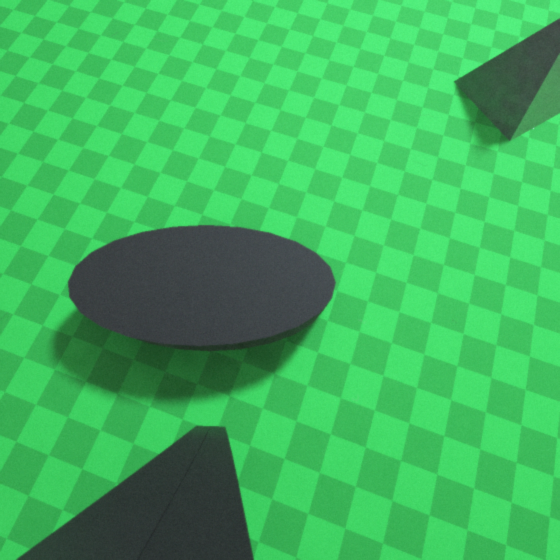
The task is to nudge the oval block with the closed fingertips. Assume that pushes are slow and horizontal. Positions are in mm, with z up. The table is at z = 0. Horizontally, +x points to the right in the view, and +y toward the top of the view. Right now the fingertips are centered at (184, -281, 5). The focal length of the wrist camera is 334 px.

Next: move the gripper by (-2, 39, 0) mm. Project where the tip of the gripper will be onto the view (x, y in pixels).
(211, 312)

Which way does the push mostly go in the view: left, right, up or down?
up

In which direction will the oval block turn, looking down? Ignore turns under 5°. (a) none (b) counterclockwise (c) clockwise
a
